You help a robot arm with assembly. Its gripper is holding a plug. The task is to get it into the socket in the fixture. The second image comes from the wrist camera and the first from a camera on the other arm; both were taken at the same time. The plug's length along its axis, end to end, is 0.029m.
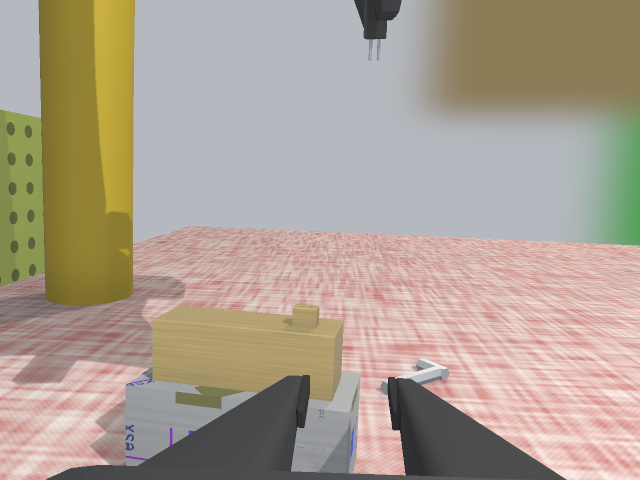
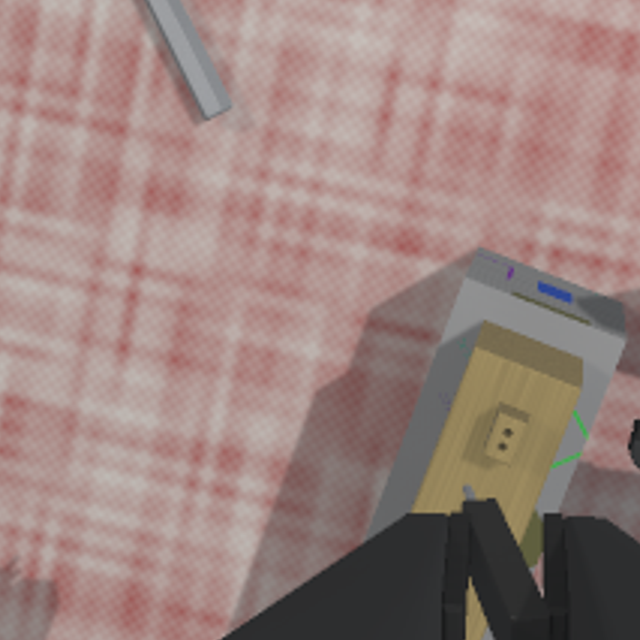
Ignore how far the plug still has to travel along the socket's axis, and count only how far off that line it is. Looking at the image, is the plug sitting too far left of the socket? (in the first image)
No

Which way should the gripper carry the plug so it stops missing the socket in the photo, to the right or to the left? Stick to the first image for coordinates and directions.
It should carry it to the left.

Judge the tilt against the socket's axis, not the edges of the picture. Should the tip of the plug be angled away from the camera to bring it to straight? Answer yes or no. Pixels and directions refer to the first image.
no

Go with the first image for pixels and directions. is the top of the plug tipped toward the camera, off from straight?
yes

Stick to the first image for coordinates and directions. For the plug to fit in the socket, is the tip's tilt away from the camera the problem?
Yes

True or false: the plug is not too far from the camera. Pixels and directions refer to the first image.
False

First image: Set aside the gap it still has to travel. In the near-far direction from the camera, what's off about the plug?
It's too far from the camera.
